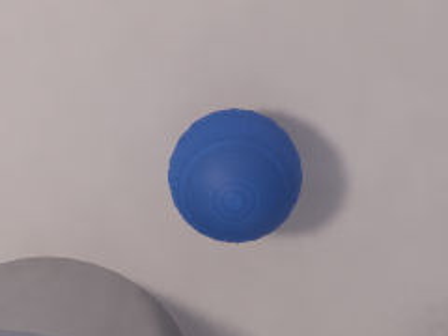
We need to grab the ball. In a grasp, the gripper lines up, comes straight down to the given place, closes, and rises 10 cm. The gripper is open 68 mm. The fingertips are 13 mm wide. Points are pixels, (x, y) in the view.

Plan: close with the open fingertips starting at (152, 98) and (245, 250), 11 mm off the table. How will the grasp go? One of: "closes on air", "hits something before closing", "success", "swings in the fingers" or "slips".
success
